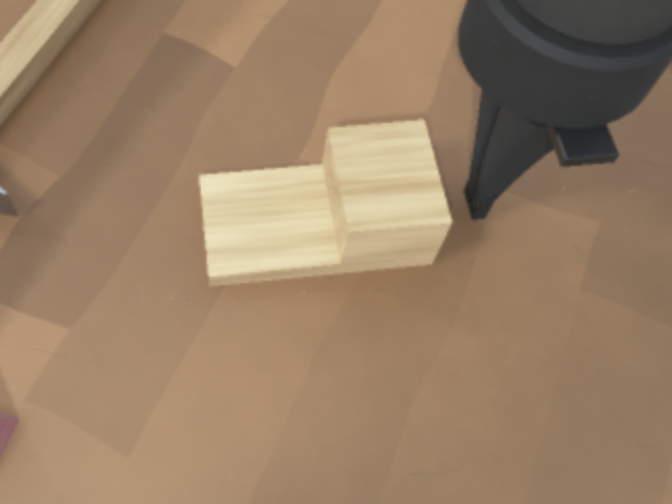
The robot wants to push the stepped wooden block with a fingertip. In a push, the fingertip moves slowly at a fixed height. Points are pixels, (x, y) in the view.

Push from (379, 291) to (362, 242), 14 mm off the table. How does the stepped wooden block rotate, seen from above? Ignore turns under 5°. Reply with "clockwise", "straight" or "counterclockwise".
straight

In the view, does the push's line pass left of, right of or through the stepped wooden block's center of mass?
Through it

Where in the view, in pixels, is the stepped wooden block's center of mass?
(351, 203)
